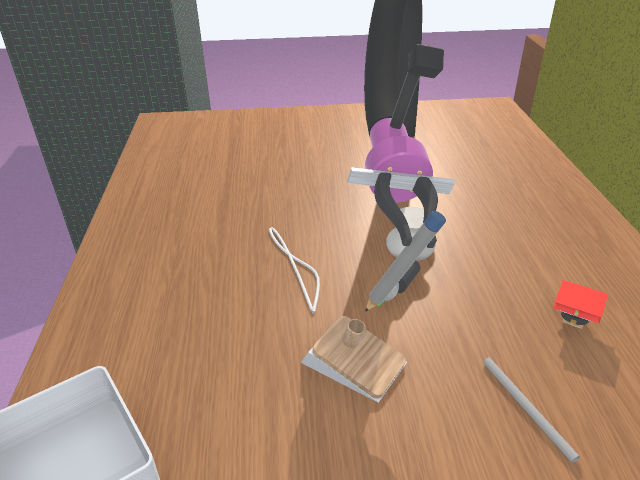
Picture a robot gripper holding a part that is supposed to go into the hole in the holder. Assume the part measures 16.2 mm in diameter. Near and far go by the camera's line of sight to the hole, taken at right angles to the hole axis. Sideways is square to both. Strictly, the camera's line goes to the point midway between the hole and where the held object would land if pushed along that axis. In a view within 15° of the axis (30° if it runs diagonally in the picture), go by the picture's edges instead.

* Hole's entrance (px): [356, 326]
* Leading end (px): [365, 310]
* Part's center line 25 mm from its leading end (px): [377, 295]
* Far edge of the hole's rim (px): [359, 320]
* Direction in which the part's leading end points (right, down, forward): [-0.45, 0.71, 0.54]
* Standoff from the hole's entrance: 14.3 mm
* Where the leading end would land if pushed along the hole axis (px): [362, 318]
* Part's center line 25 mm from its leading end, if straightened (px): [372, 296]
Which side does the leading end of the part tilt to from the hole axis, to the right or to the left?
Left
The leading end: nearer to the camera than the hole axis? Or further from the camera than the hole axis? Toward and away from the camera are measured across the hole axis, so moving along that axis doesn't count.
Further
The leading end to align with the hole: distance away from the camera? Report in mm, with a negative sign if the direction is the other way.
-13.0
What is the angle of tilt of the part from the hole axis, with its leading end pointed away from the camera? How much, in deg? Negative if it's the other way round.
-11.9
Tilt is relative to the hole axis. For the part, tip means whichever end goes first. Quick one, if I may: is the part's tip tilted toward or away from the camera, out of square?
Toward
